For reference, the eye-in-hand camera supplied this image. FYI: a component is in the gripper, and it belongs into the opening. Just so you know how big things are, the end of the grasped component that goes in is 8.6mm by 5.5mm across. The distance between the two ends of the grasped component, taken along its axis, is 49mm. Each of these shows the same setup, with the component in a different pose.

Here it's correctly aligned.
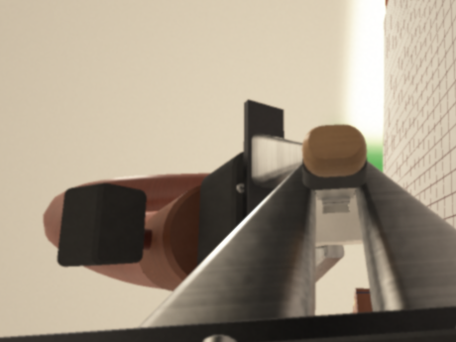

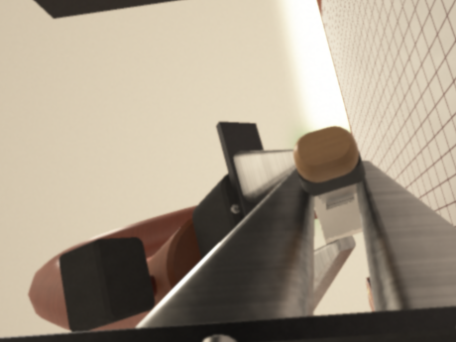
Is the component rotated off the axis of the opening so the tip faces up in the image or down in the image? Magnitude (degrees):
up, 1 degree
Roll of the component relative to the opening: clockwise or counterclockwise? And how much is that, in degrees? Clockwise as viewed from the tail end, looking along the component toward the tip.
clockwise, 2 degrees
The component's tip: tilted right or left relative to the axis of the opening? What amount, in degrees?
right, 4 degrees

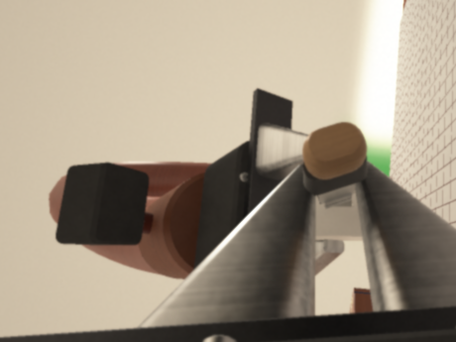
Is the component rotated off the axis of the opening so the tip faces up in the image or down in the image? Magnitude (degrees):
0 degrees
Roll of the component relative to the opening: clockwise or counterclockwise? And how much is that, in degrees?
counterclockwise, 19 degrees
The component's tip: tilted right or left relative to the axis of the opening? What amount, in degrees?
0 degrees

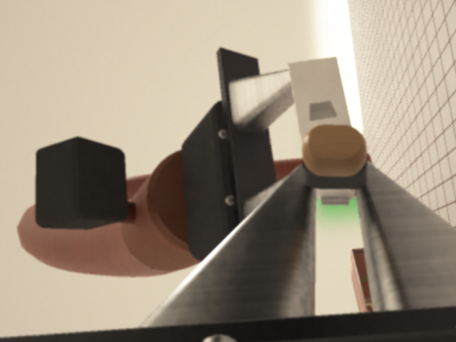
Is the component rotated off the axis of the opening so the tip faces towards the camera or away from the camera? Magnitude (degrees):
0 degrees
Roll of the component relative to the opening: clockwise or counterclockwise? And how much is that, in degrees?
clockwise, 12 degrees
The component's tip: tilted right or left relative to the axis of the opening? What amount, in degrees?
right, 1 degree
